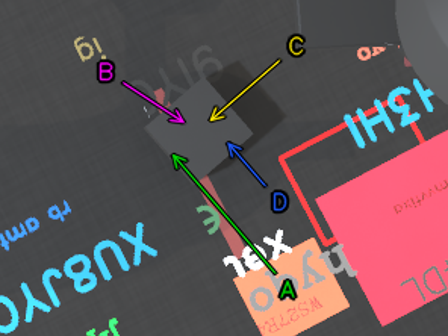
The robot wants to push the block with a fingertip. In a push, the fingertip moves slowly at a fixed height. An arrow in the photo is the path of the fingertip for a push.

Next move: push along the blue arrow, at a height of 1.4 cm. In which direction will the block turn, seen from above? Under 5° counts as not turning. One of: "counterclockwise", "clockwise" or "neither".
counterclockwise
